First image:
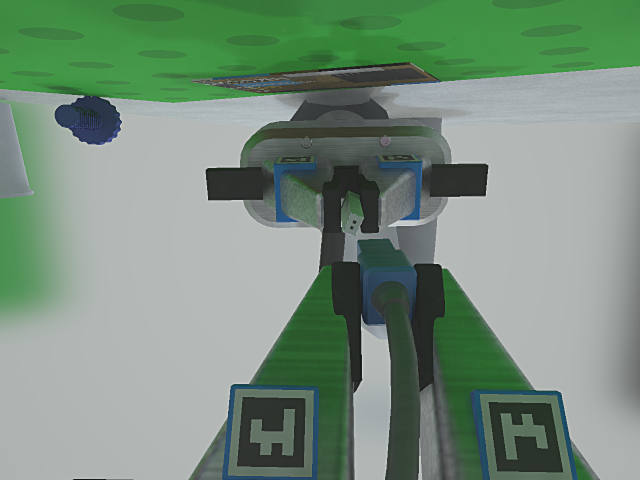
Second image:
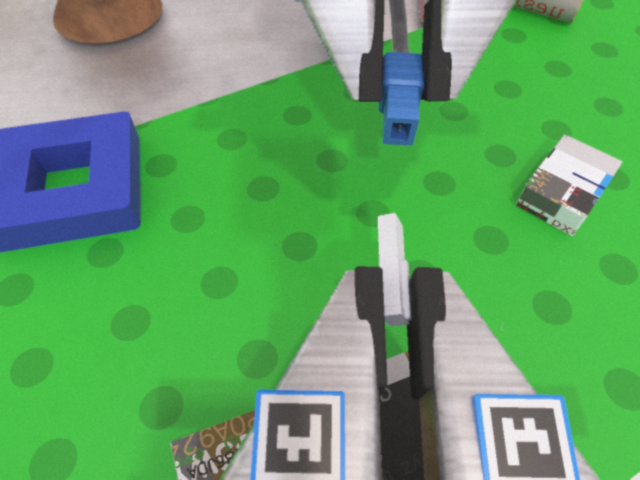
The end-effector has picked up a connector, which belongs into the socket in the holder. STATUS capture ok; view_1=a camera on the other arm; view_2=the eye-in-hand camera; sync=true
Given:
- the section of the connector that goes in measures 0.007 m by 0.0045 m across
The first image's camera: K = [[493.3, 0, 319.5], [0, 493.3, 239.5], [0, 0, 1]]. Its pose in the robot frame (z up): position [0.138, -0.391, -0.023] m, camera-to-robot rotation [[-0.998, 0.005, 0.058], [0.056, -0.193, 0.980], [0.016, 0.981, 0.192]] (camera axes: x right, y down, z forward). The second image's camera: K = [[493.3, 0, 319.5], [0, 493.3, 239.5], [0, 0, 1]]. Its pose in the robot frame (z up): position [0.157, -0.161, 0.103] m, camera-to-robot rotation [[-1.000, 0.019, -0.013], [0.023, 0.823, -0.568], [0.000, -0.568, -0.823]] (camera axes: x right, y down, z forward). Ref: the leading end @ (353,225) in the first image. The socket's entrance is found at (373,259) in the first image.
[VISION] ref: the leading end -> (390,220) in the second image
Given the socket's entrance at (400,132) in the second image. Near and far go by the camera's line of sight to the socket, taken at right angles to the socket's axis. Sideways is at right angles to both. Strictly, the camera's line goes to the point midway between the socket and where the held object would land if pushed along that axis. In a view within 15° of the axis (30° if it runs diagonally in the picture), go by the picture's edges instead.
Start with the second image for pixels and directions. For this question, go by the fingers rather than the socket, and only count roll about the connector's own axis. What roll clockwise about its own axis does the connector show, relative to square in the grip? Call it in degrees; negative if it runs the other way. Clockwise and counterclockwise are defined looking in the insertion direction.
-23
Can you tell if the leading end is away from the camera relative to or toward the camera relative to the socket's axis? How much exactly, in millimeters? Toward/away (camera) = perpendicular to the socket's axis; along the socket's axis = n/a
away, 0.8 mm
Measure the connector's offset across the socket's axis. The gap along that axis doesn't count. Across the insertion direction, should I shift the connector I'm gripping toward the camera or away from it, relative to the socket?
I should shift it toward the camera.
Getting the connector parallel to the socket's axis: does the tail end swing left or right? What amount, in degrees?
left, 4°
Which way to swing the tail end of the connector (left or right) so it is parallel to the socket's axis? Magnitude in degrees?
left, 4°
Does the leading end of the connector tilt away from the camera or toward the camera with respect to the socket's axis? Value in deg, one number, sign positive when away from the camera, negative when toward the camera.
-1
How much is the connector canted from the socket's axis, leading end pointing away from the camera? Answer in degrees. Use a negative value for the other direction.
-1
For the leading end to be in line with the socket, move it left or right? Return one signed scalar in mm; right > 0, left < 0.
+2.2
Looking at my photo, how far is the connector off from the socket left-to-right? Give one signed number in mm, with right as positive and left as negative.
-2.2 mm
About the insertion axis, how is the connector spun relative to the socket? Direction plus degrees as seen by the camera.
CCW 23°
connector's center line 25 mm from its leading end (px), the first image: (349,204)
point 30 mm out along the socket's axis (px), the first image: (358,225)
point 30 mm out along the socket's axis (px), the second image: (399,226)
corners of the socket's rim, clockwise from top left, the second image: (392,122), (411,123), (407,141), (389,140)
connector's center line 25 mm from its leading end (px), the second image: (395,314)
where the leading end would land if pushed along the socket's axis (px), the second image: (392,134)
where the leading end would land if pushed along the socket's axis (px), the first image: (365,255)
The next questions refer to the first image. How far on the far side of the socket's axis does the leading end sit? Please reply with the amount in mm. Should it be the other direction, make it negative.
-1.8
